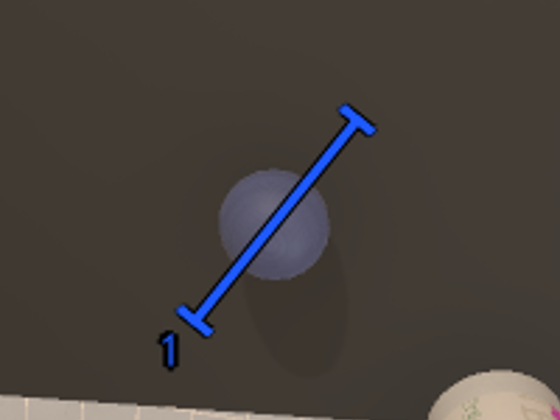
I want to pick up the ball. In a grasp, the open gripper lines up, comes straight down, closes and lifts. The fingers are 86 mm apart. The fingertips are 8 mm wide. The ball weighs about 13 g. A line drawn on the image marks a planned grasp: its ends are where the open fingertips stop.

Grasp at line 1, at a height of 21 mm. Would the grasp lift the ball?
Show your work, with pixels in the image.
Open fingertips: (194, 321) and (357, 120)
Way in: clear.
The fingers overlap it by 14 mm from their tips.
Width at the pads: 33 mm
Once gripped, the pads press on it about 10° from head-on.
Weight: about 13 g
Center of mass: (274, 225), 1 mm horizontally from the middle of where it's gripped
The pads can hold that.
Answer: Yes
